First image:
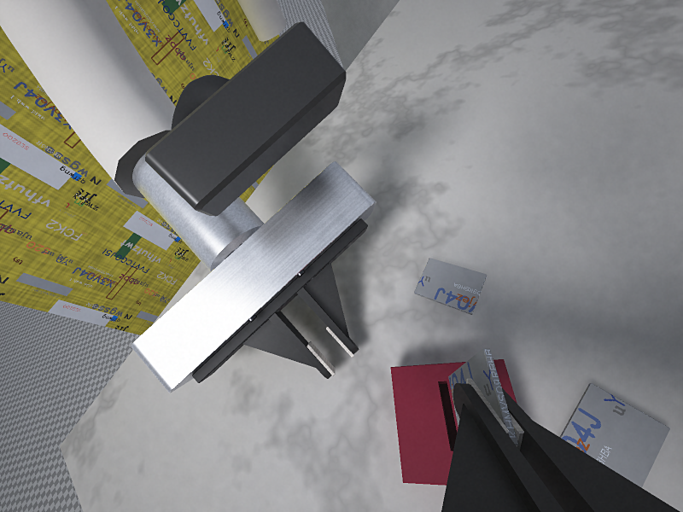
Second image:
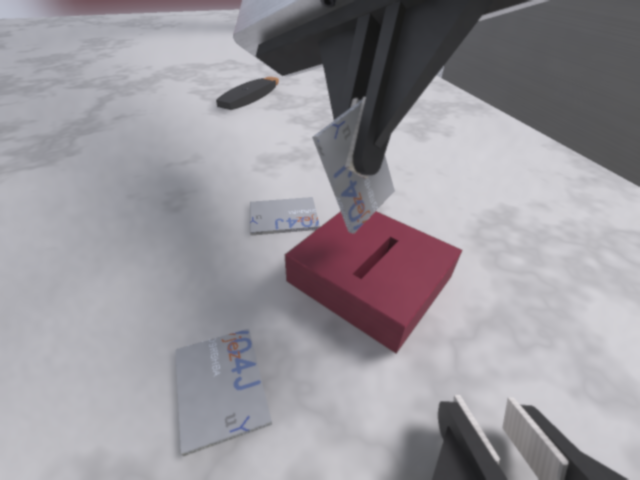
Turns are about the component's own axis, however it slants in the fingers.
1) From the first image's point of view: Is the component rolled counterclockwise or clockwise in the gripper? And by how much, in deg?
0 deg
